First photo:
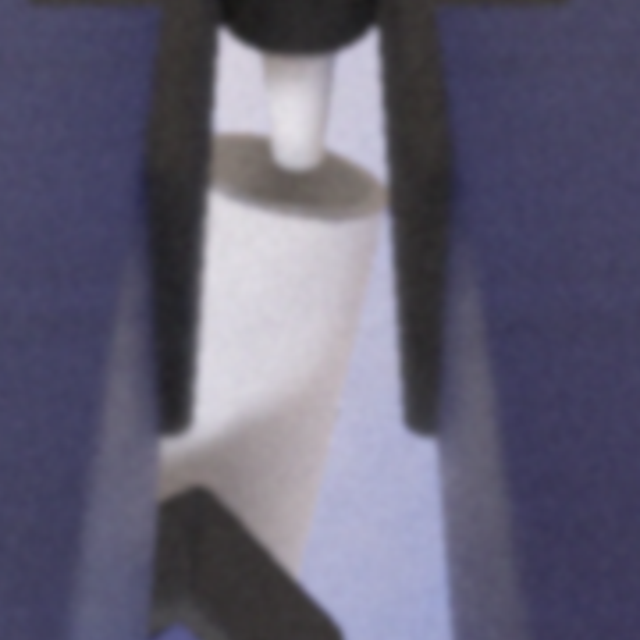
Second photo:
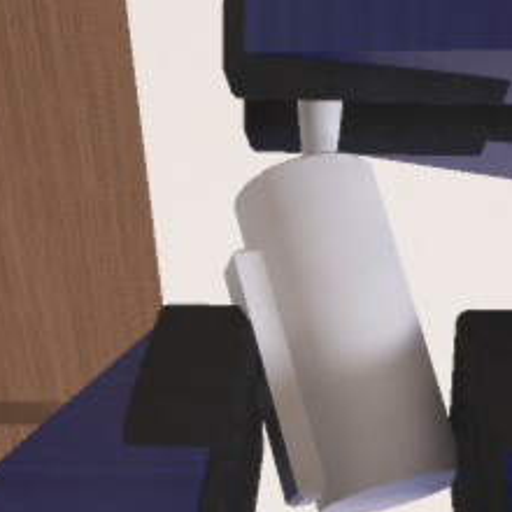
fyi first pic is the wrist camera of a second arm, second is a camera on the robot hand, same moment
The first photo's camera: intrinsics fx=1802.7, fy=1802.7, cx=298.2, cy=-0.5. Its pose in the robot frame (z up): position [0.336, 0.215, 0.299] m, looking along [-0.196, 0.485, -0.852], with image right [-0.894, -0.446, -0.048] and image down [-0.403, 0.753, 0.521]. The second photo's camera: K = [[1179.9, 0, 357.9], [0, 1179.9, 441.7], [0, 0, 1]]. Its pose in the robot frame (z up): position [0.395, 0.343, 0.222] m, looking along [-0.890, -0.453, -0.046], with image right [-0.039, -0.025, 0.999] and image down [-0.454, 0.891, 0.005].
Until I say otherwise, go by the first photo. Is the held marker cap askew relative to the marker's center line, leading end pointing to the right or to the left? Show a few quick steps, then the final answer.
Leading end at [284, 171]
20 mm back along its center line: [218, 465]
If it were straight, that would be at [286, 414]
The difference has a component of 65.4 px to the left
At about 15.62 px/mm, that's 65.4 / 15.62 = 4.2 mm
Its rear end leans asin(4.2 / 20) = 12° that way, so its leading end points to the right
Answer: Right
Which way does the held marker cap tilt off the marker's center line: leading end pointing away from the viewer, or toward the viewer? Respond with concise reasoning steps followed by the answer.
Leading end at [284, 171]
20 mm back along its center line: [218, 465]
If it were straight, that would be at [286, 414]
The difference has a component of 65.6 px toward the viewer
At about 11.53 px/mm, that's 65.6 / 11.53 = 5.7 mm
Its rear end leans asin(5.7 / 20) = 17° that way, so its leading end points away from the viewer
Answer: Away
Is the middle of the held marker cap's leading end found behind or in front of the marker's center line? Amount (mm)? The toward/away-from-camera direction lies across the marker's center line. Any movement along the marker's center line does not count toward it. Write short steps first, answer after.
The first photo: leading end at [284, 171], marker at [298, 153]
The second photo: leading end at [303, 188], marker at [318, 164]
Let g be the gap along the axis, d the offset away from the first photo's camera, and s the offset to the right in the first photo
s ≈ -0.8 mm
In the first photo it looks 1.0 mm out along the axis: 0.8 g - 0.6 d = 1.0
In the second photo it looks -1.4 mm across the axis (right is positive): -1.0 d + 0.03 s = -1.4
Solving: g = 2.3 mm, d = 1.4 mm
Answer: 1.4 mm behind
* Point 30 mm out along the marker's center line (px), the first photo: [298, 511]
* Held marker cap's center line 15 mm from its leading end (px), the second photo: [348, 342]
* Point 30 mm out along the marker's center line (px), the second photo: [313, 497]
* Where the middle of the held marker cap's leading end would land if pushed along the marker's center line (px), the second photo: [303, 162]
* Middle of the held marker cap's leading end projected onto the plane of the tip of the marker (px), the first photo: [284, 139]
